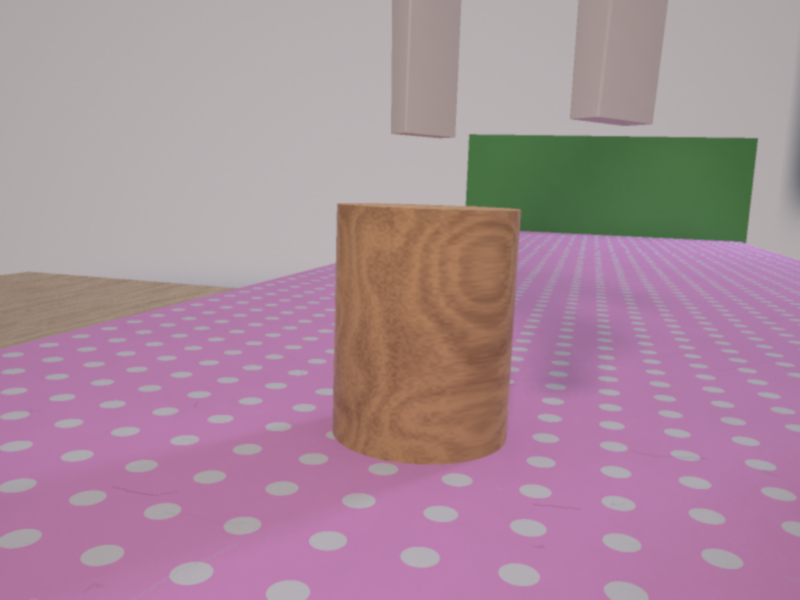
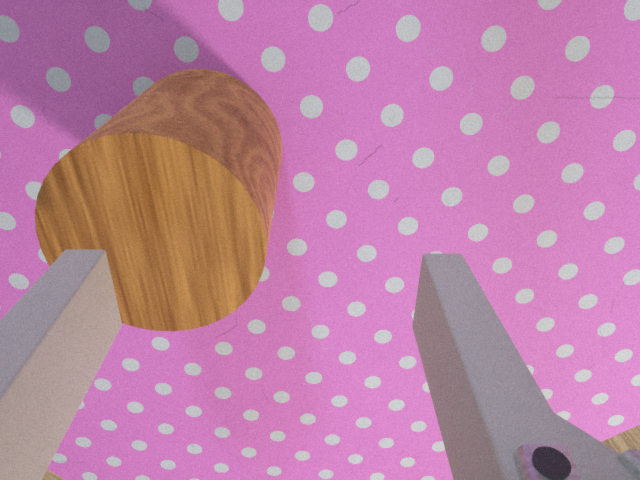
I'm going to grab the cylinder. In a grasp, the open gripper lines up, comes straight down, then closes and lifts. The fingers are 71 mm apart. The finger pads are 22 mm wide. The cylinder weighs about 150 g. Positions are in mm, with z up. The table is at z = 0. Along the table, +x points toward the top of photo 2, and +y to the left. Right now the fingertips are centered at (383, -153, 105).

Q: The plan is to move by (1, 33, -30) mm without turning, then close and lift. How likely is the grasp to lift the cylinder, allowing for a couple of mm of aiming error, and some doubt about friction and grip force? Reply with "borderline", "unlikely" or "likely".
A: likely
